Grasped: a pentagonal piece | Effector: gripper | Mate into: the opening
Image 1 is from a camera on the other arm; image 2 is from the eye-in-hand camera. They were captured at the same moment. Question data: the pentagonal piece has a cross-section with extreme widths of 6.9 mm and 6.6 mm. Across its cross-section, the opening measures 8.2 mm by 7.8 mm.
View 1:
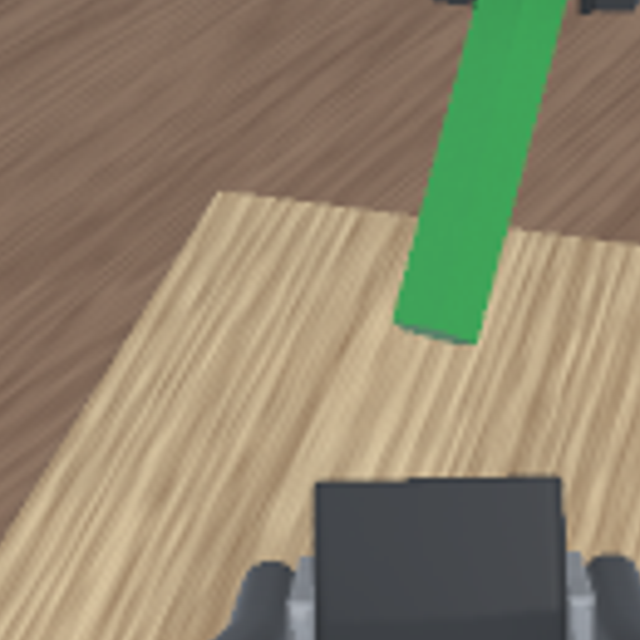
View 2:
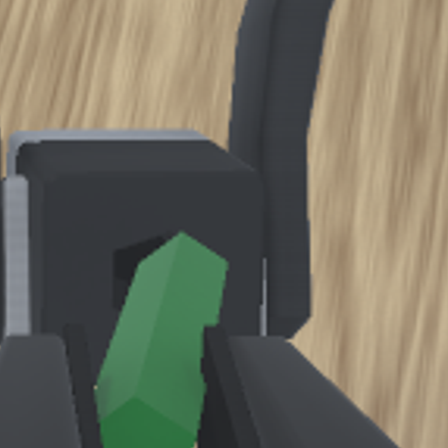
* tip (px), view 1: x=433, y=334
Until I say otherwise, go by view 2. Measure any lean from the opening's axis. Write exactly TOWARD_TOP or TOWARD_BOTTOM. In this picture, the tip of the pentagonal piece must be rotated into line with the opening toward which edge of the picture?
TOWARD_BOTTOM
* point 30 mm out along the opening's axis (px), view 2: x=242, y=377
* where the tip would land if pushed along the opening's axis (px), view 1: x=437, y=478
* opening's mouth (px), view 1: x=436, y=479
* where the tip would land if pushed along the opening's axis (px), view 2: x=154, y=246
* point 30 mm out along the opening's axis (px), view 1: x=426, y=107
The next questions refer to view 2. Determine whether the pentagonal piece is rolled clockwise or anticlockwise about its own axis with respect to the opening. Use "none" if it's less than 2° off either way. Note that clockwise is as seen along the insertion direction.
anticlockwise
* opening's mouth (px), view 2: x=154, y=279
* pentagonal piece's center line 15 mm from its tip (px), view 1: x=480, y=152
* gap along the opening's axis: 11.3 mm
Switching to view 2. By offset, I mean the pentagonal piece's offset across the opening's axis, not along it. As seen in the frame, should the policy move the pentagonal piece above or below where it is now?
Below
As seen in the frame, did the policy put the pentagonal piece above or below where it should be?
Above
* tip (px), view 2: x=183, y=276
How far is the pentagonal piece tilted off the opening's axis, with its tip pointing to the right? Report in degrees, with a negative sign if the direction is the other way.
16
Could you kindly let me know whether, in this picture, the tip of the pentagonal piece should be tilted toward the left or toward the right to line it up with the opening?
The tip should be tilted toward the left.
